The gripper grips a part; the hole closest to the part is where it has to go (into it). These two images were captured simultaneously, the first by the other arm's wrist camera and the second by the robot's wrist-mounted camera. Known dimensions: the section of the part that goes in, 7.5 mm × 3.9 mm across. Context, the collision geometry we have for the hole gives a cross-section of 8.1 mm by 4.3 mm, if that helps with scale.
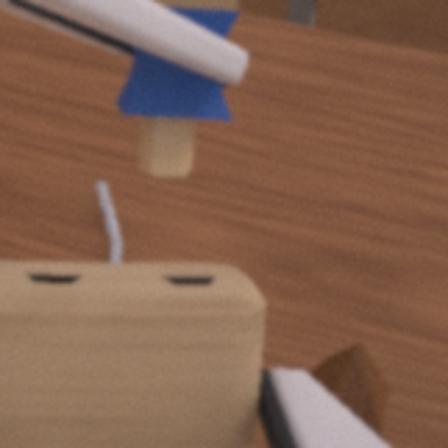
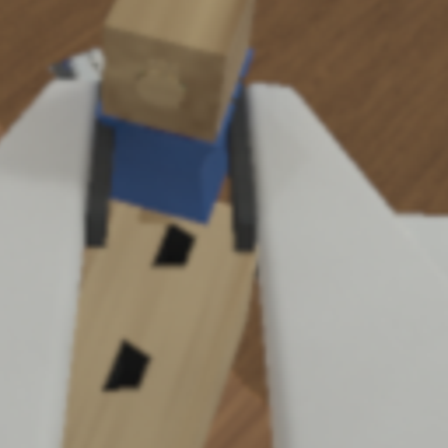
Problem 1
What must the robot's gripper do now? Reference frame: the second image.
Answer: Swing the part's tail end 2° towards the camera, pivoting on its tip. Shift the part 1.9 mm right and 3.5 mm away from the camera. Then guide it straight in.
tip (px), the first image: (166, 174)
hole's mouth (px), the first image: (190, 280)
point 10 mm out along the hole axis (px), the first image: (193, 210)
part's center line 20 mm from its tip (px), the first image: (177, 28)
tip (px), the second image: (163, 206)
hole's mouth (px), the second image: (175, 247)
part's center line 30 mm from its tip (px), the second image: (180, 37)
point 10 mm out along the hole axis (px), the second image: (178, 206)
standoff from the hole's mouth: 14.9 mm
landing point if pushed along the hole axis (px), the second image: (159, 269)
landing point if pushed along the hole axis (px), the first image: (162, 278)
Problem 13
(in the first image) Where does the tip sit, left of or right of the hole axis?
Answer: left
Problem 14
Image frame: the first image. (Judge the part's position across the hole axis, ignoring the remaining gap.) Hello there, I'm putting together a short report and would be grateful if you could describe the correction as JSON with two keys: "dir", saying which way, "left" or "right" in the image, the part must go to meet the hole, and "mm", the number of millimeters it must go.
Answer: {"dir": "right", "mm": 3.9}
